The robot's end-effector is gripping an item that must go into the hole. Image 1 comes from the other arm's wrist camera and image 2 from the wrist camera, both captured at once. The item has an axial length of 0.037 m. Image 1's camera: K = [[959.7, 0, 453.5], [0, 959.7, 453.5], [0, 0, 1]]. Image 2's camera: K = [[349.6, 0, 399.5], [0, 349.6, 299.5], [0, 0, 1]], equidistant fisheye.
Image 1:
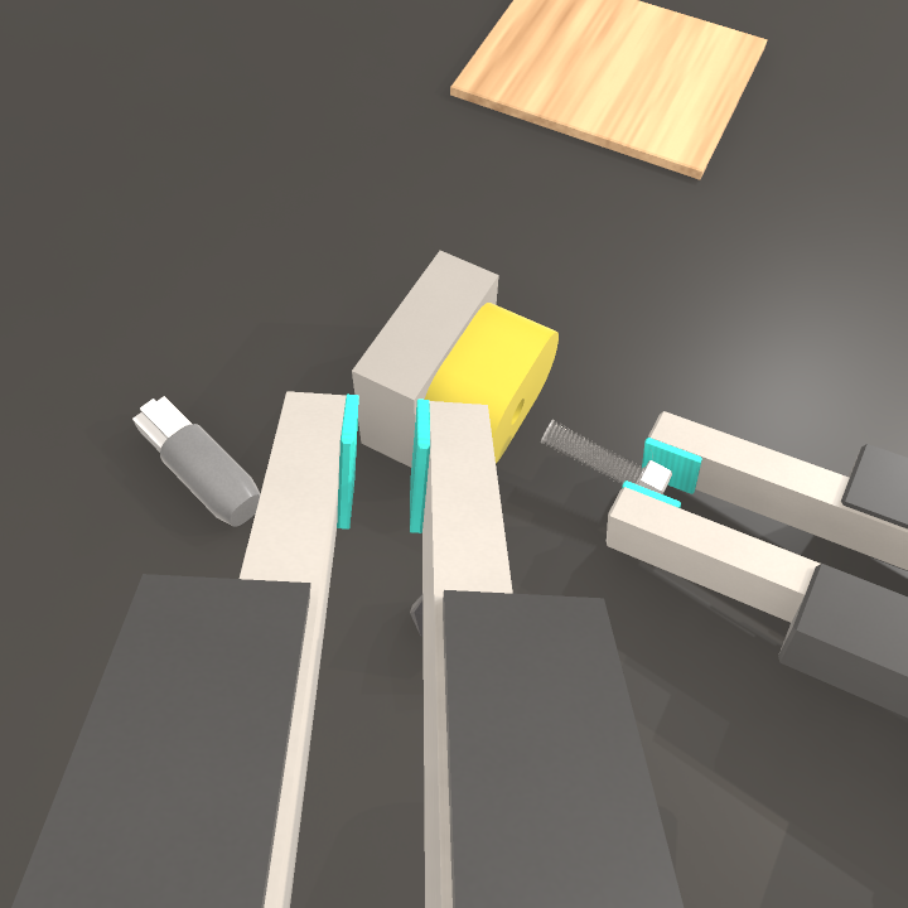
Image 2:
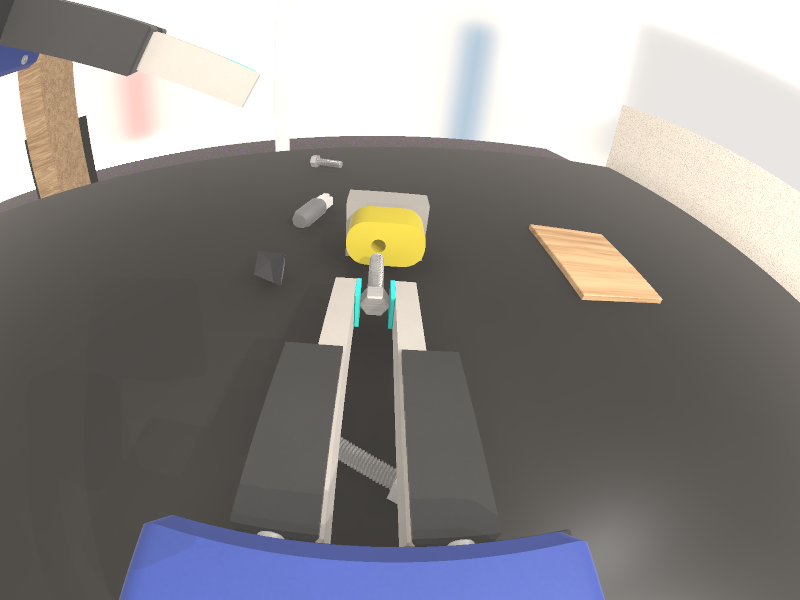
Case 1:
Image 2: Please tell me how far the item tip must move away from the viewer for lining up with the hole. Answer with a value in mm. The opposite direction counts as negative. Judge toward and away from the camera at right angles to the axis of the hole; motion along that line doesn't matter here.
-3
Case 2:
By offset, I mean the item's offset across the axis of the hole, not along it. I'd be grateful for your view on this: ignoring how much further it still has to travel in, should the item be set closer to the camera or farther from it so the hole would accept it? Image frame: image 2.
closer
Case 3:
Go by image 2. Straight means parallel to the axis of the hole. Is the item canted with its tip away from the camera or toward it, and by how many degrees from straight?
Tip toward the camera, 6°
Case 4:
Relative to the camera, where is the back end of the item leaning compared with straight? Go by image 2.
Away from the camera
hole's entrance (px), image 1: (517, 411)
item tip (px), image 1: (546, 430)
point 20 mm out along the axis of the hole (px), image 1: (580, 440)
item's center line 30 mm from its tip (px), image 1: (640, 480)
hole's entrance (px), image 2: (378, 246)
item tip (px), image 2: (377, 258)
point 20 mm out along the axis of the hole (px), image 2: (377, 265)
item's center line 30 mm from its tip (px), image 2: (374, 296)
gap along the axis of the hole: 10 mm
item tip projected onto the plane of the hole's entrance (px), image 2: (377, 250)
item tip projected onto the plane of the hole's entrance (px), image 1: (516, 417)
